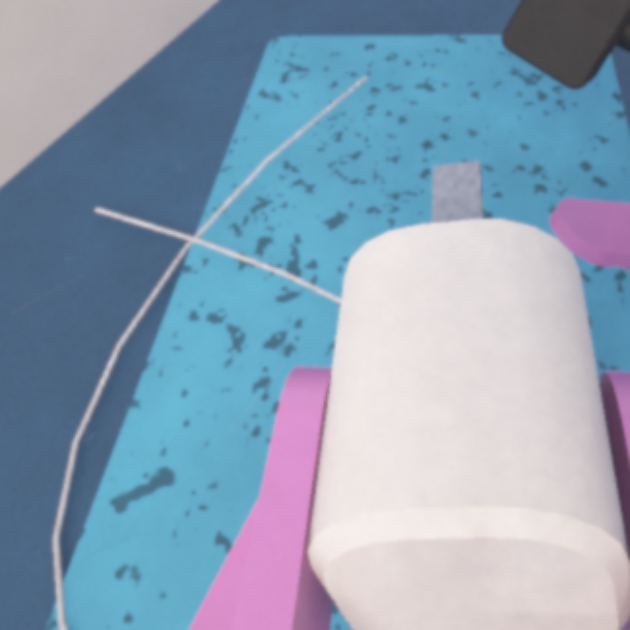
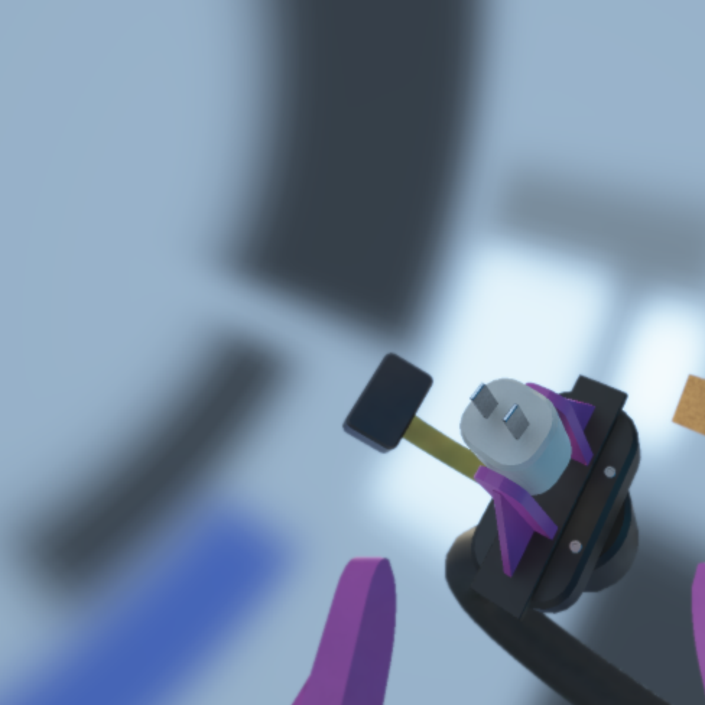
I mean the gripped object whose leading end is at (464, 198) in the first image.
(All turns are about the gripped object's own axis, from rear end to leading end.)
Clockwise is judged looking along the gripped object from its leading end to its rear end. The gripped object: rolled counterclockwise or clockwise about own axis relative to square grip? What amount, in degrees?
8° clockwise
